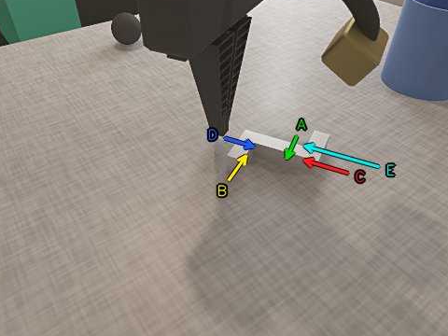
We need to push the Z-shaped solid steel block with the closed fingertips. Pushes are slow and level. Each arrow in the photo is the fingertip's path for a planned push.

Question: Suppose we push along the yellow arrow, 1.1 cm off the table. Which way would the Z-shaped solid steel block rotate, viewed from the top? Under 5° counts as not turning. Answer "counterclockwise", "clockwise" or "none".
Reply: clockwise
